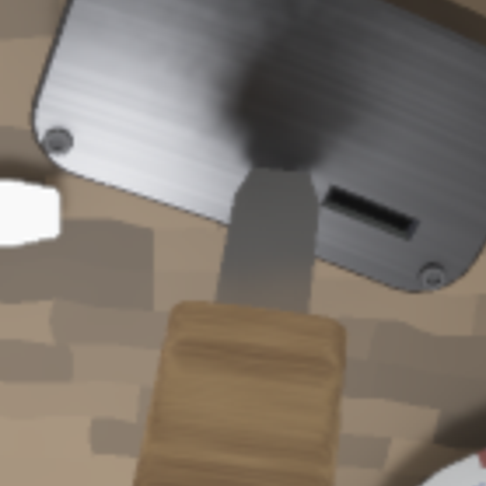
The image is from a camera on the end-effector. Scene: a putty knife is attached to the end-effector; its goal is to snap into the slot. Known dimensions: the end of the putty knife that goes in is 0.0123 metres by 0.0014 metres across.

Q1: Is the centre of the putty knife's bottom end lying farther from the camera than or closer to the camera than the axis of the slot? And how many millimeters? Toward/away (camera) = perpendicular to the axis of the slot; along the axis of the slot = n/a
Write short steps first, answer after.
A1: Tip at (281, 172), slot at (371, 213)
Gap along the axis ≈ 0.6 mm
Pushed straight in, it lands at (280, 170)
Its miss has a component of 52.9 px closer to the camera
Scale that way ≈ 5.9 px/mm
Offset = 52.9 / 5.9 = 9.0 mm
=> Closer, 9.0 mm
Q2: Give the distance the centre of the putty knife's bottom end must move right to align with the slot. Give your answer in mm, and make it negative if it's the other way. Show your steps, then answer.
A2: Tip at (281, 172), slot at (371, 213)
Gap along the axis ≈ 0.6 mm
Pushed straight in, it lands at (280, 170)
Its miss has a component of 82.5 px left
Scale that way ≈ 6.71 px/mm
Offset = 82.5 / 6.71 = 12.3 mm
=> +12.3
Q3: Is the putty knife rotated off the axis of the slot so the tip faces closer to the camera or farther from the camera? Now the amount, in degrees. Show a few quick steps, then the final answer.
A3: Tip at (281, 172)
50 mm back along its center line: (246, 409)
If it were straight, that would be at (294, 344)
The difference has a component of 65.6 px farther from the camera
At about 7.04 px/mm, that's 65.6 / 7.04 = 9.3 mm
Its back end leans asin(9.3 / 50) = 11° that way, so its tip points closer to the camera
=> Closer, 11°
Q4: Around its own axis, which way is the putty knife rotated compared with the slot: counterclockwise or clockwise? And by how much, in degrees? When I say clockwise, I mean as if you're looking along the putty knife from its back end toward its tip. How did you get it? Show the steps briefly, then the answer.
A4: Across its tip, its midline runs from (252, 168) to (309, 175)
Matched to the slot, that would run from (254, 161) to (307, 182)
So it's rolled about 19° counterclockwise
=> Counterclockwise, 19°
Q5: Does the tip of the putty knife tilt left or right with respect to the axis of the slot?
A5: Right
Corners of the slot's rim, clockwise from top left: (334, 190), (413, 223), (406, 235), (328, 203)
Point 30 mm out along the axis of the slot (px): (391, 310)
